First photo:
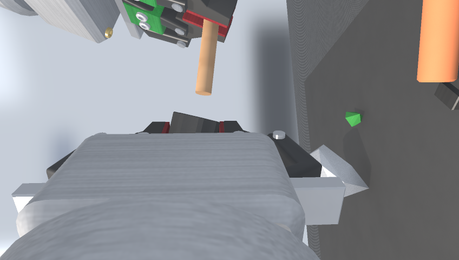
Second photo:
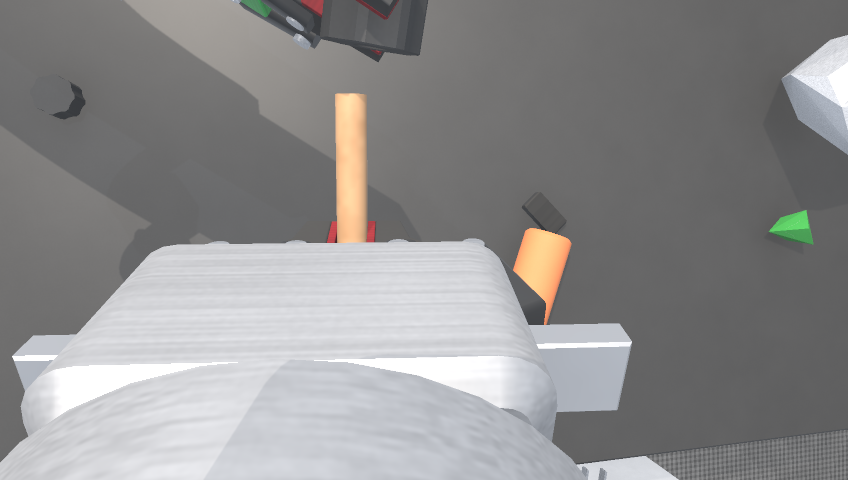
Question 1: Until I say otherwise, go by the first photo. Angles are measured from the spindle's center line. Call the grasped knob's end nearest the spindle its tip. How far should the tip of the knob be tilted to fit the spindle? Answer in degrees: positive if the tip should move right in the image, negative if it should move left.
-7°
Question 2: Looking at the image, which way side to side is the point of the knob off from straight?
Right
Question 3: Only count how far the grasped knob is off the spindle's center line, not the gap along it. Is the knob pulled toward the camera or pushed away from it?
pushed
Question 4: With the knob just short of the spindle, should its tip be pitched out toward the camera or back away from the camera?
Back away from the camera
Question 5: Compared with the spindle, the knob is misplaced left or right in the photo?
Left
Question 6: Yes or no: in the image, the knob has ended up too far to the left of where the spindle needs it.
Yes
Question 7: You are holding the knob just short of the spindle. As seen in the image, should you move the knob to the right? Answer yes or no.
Yes
